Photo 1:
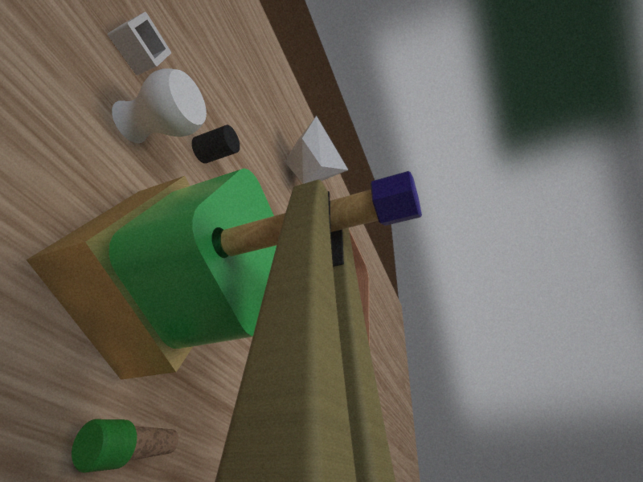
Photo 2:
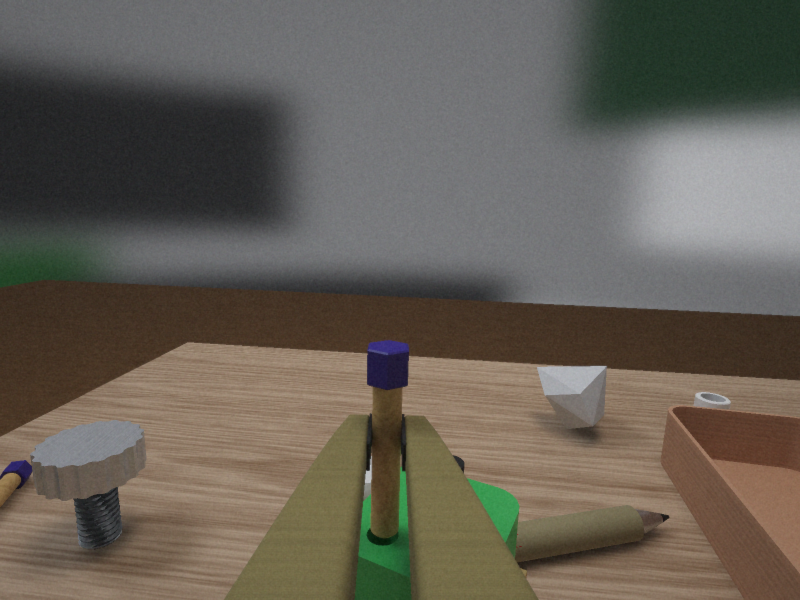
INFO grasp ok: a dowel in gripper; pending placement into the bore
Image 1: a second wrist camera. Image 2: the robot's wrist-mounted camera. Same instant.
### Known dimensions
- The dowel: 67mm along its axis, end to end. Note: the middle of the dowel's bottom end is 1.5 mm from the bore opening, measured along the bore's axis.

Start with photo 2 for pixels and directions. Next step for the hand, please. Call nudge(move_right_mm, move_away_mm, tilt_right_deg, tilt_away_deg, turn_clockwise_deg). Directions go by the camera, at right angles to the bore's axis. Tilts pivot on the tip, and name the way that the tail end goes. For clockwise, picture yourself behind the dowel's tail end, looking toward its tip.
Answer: nudge(-0.6, 0.4, 0, 0, 0)
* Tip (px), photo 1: [226, 243]
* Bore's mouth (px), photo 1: [221, 242]
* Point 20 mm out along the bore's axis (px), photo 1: [271, 229]
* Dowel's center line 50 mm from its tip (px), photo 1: [362, 208]
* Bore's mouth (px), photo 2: [382, 534]
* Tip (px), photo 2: [384, 531]
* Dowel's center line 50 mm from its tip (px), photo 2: [387, 395]
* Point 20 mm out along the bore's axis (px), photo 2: [383, 482]
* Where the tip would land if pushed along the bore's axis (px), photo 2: [384, 535]
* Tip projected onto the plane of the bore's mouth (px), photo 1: [222, 244]
